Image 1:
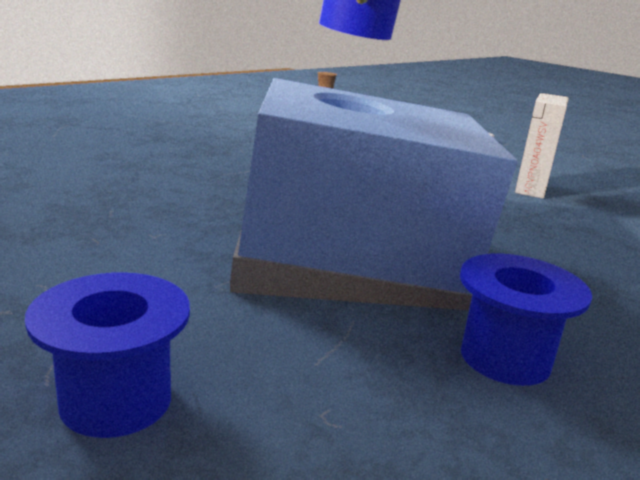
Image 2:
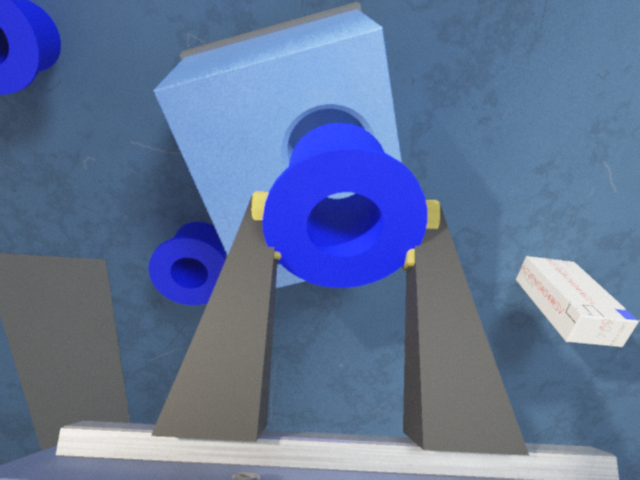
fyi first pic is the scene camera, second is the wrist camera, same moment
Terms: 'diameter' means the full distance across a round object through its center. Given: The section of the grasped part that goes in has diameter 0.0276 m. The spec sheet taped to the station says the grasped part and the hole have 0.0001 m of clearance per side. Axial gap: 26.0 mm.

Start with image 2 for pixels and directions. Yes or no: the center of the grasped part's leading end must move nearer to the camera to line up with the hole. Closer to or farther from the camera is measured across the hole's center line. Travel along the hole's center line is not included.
No
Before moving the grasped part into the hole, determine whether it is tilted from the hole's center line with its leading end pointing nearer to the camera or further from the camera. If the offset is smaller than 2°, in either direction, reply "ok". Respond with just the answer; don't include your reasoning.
ok
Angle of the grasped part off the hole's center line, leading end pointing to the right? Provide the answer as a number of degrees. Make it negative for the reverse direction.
3
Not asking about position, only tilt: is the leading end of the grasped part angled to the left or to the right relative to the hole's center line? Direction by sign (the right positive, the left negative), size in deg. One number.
3
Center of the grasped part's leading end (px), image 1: (355, 30)
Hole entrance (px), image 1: (353, 102)
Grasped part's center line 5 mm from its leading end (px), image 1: (358, 16)
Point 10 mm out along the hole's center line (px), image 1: (358, 77)
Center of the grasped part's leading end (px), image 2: (337, 171)
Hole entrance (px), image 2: (328, 151)
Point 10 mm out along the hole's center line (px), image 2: (331, 164)
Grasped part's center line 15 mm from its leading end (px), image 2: (341, 198)
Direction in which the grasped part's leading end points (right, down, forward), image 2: [-0.02, -0.58, 0.81]
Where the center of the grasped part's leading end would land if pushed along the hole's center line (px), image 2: (329, 137)
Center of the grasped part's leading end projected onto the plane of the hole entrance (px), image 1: (341, 100)
